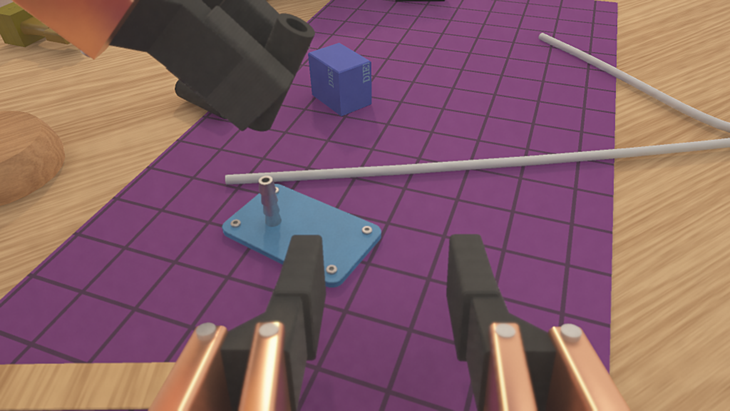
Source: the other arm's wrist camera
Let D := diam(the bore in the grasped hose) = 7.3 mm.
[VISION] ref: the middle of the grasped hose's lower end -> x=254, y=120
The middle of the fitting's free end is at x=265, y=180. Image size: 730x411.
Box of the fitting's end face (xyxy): [258, 175, 272, 184]
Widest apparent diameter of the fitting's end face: 14 px
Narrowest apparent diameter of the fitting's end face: 8 px
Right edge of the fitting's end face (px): x=272, y=178
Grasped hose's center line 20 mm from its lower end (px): x=274, y=74
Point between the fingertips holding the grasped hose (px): x=277, y=86
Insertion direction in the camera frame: [0.02, 0.75, 0.66]
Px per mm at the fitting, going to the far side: 1.5
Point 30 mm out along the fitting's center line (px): x=253, y=114
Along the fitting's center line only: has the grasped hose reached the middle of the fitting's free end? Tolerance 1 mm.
No
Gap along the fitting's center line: 28.3 mm
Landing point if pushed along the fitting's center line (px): x=266, y=182
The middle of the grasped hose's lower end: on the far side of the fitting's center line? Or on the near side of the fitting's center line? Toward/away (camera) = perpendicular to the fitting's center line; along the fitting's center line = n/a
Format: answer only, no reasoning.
Near side
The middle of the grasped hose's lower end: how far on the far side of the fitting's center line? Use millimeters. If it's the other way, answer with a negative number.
-1.4
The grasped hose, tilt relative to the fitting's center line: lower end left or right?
Left
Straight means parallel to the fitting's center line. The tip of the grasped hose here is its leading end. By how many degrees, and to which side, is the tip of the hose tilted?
28° to the left
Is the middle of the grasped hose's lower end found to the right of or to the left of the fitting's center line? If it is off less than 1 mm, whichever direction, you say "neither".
neither
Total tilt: 29°
